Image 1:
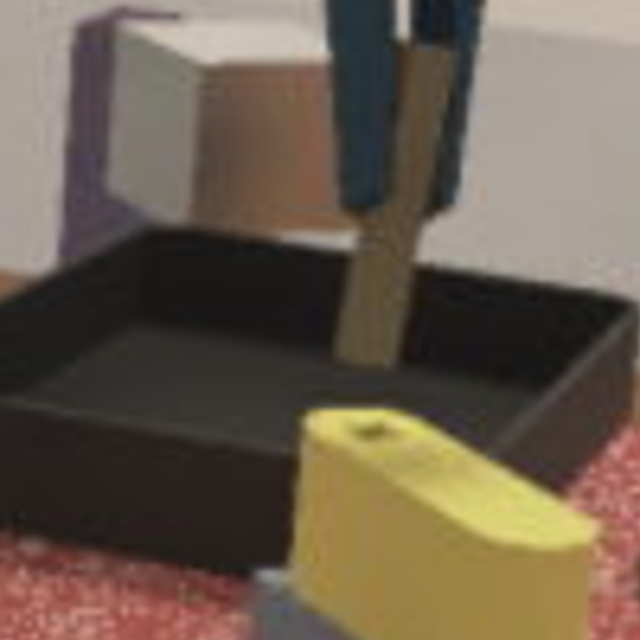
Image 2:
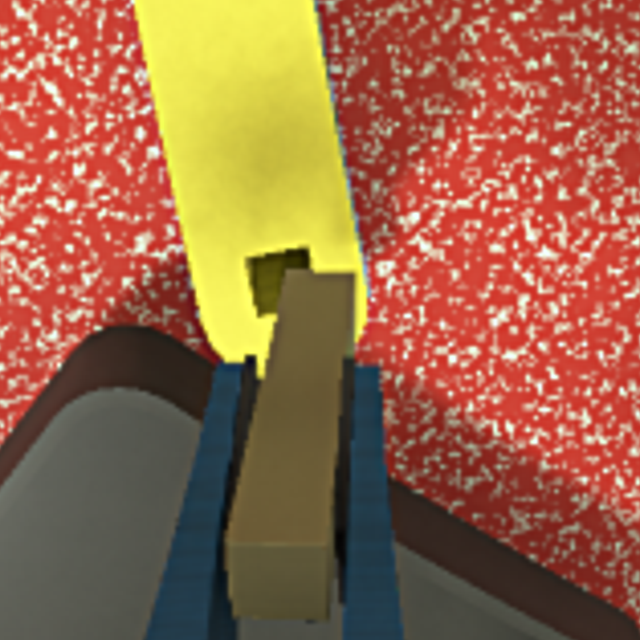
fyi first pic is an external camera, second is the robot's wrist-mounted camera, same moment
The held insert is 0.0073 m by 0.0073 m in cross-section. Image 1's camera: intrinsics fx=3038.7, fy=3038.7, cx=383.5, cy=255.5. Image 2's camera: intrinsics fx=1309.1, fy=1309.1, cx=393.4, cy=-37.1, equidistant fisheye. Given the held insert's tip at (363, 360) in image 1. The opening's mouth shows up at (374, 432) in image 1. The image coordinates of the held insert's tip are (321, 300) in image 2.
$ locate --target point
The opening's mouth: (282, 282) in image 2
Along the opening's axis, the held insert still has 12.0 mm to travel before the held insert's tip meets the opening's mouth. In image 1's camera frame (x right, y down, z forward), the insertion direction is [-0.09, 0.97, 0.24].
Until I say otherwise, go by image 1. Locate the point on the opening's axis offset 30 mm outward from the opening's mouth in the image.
(391, 241)

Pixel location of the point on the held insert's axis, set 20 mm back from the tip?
(389, 231)

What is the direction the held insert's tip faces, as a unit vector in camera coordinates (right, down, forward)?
[-0.19, 0.98, 0.10]

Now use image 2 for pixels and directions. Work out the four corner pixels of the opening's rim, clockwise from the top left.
(243, 257), (308, 245), (320, 305), (256, 318)

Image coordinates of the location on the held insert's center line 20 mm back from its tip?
(307, 394)

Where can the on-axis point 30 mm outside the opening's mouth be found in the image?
(299, 388)

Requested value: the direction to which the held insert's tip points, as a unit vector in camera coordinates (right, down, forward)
[0.02, -0.19, 0.98]

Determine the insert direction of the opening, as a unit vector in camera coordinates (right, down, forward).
[-0.13, -0.10, 0.99]

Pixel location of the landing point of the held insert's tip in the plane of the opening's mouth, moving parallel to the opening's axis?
(313, 264)

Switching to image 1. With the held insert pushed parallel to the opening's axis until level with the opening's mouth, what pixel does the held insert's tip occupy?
(356, 436)

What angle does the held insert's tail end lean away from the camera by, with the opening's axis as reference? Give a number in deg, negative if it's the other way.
8

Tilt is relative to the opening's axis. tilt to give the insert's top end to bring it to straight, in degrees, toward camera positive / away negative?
+8°

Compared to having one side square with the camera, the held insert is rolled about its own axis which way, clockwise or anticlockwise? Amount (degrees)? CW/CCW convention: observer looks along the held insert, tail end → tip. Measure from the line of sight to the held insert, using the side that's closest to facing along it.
Unclear from this view: somewhere between 6° anticlockwise and 68° anticlockwise. I'd look again from closer, or from another side.

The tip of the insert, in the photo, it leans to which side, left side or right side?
left

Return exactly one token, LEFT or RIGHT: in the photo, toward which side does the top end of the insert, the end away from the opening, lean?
RIGHT

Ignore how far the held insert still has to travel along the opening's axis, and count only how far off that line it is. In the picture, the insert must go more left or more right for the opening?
More right

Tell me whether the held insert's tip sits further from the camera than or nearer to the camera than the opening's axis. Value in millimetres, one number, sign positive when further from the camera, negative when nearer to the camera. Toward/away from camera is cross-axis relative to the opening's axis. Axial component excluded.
-3.2

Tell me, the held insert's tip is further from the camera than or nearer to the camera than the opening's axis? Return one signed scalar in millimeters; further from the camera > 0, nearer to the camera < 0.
-3.2
